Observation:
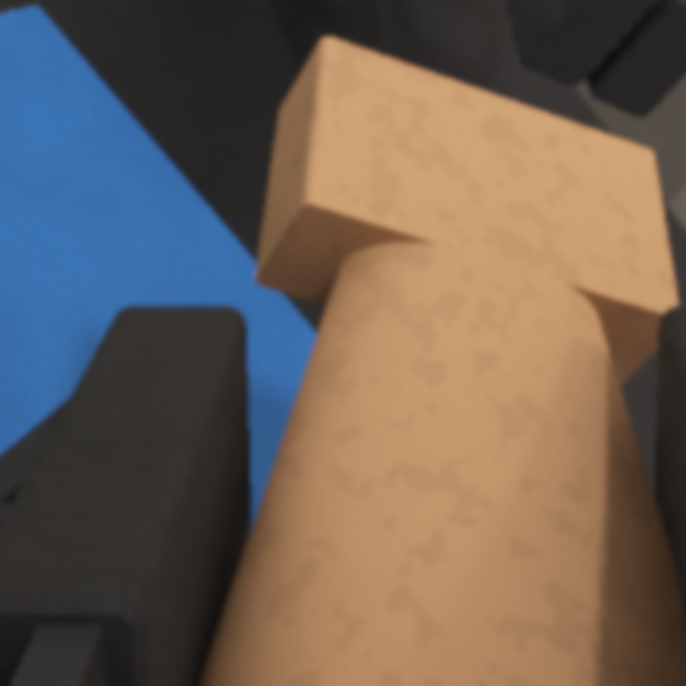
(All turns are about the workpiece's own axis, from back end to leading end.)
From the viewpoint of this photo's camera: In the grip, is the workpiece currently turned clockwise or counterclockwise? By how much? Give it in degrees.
26° clockwise

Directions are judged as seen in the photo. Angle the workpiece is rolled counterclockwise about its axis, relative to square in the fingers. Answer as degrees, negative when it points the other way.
-26
